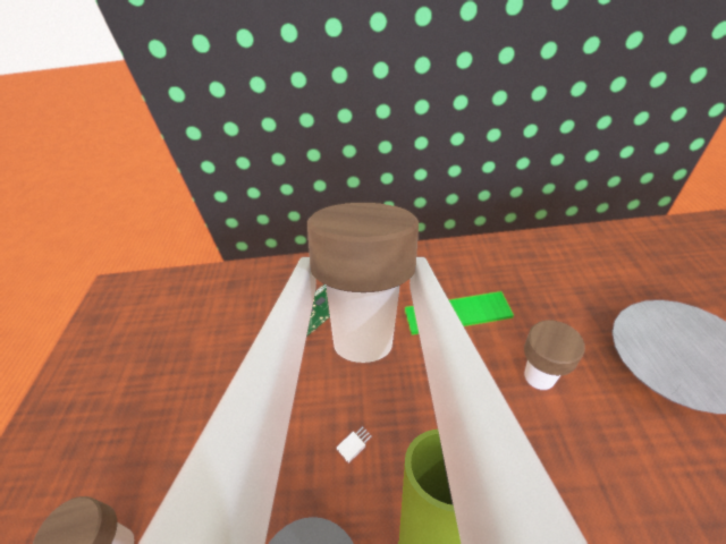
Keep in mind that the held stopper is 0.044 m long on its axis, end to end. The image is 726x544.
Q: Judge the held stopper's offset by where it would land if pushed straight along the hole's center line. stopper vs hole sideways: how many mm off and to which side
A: 30.0 mm, left
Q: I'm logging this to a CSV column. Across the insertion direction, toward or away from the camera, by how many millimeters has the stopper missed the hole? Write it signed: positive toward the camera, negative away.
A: -25.1
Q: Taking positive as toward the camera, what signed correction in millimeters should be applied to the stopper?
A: +25.1 mm
